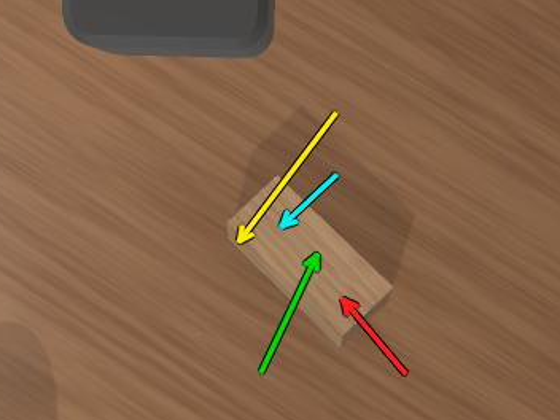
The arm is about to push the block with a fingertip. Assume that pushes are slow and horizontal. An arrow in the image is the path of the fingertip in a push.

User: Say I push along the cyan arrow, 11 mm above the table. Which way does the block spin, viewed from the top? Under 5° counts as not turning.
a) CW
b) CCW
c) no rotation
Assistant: b
